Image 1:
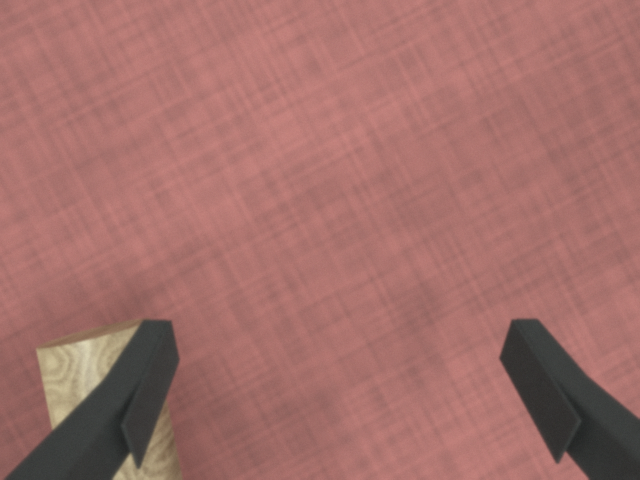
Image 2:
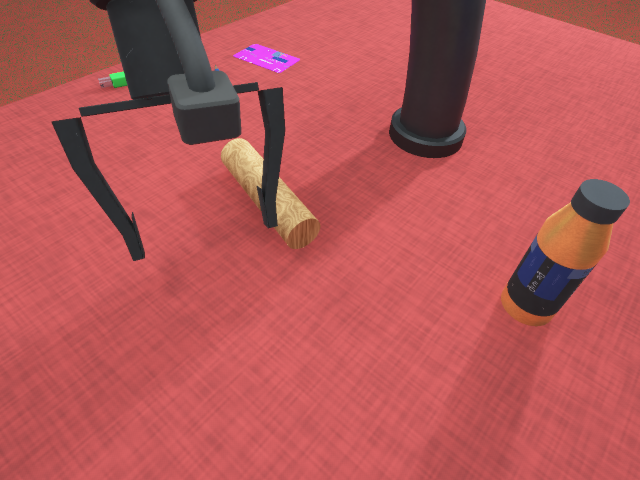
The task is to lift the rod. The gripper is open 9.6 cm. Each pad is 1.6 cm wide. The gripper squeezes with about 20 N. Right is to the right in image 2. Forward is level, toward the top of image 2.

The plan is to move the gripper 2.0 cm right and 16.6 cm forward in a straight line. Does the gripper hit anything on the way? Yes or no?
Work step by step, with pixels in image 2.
Path of the gripper's tip: (207, 240) to (254, 124)
Height above the table: 4.3 cm to 4.3 cm
Nothing is in the way.
Answer: No
